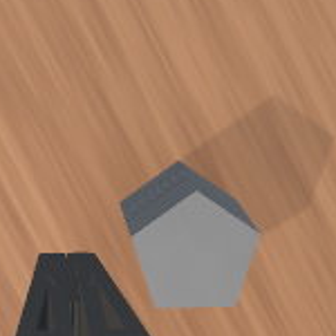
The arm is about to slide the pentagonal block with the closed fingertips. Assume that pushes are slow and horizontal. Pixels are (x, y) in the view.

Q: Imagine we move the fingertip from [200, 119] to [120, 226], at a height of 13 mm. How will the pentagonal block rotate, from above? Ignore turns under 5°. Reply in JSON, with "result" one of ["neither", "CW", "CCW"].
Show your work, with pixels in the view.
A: In the view, it goes mostly down.
The center of mass is at [186, 236].
The push's line passes left of the center of mass.
Pushing down, left of the center of mass, turns it counterclockwise.
Answer: {"result": "CCW"}
